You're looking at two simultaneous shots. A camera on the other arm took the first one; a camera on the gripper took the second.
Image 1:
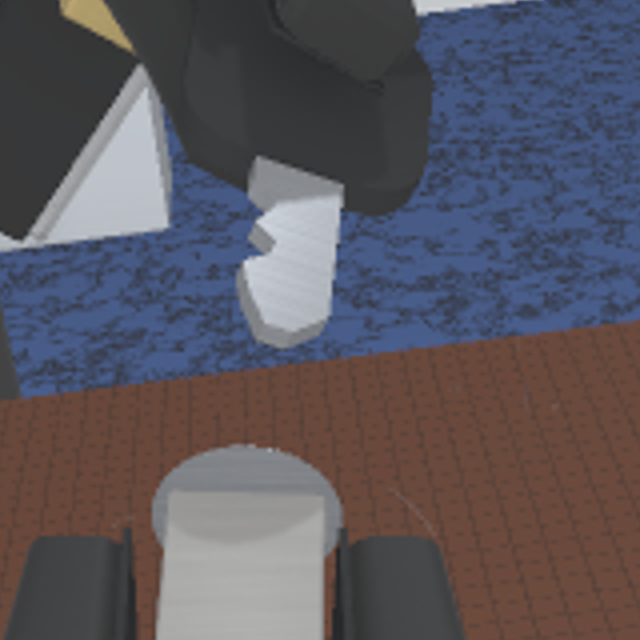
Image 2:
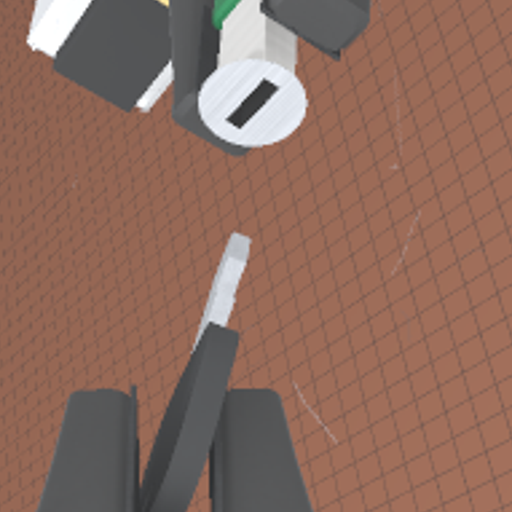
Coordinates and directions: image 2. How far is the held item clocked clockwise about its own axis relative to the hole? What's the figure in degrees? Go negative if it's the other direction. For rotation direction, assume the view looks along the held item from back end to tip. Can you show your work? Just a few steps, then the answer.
Across its tip, its midline runs from (230, 238) to (247, 244)
Matched to the hole, that would run from (231, 236) to (245, 246)
So it's rolled about 18° counterclockwise
So: -18

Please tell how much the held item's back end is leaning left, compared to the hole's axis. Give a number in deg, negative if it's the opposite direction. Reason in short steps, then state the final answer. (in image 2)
Tip at (238, 241)
30 mm back along its center line: (182, 433)
If it were straight, that would be at (221, 441)
The difference has a component of 40.1 px left
At about 9.04 px/mm, that's 40.1 / 9.04 = 4.4 mm
Its back end leans asin(4.4 / 30) = 8° that way, so its tip points right
So: +8

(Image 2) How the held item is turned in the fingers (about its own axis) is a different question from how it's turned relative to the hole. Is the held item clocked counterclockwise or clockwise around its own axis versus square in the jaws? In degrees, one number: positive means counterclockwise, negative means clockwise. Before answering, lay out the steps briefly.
Across its tip, its midline runs from (230, 238) to (247, 244)
Square in the fingers, that would run from (229, 240) to (247, 243)
So it's rolled about 16° clockwise
So: -16

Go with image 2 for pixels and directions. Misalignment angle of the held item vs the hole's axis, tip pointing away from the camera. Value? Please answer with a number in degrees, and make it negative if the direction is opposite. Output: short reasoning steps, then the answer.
If it were straight, the held item would be seen about 47° from end-on
It's seen about 46° from end-on
Its back end leans 47 - 46 = 1° towards the camera, so its tip points away from the camera
So: +1

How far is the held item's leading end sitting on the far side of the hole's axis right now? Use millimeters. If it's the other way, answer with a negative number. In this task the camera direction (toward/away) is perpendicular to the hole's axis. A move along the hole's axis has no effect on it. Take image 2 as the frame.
+1.7

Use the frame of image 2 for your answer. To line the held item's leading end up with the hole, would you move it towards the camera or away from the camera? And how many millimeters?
towards, 1.7 mm

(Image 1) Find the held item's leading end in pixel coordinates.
(274, 336)

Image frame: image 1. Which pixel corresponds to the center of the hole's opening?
(246, 519)

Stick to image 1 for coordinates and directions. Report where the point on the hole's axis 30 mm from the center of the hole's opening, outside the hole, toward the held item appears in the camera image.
(258, 283)

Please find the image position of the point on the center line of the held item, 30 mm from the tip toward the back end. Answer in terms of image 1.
(305, 110)

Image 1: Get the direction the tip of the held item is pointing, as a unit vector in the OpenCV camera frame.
[-0.11, 0.83, -0.55]

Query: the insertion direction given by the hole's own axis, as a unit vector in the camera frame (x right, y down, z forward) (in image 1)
[-0.04, 0.75, -0.66]

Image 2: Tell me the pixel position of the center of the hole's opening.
(252, 104)

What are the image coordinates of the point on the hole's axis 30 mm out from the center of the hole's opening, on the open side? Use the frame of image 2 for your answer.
(238, 272)

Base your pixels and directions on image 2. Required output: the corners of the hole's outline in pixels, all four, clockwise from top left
(264, 78), (280, 87), (240, 129), (225, 120)

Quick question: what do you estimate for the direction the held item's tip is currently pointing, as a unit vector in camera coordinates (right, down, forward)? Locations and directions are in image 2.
[0.26, -0.81, 0.52]

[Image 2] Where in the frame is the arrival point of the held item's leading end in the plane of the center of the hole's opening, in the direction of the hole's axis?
(249, 114)

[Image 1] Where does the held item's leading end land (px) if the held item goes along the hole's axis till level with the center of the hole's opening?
(267, 527)

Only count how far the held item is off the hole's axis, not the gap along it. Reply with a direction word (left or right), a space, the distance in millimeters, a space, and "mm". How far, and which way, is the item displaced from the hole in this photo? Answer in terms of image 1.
right 1.6 mm

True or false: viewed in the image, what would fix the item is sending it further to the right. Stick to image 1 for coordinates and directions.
False
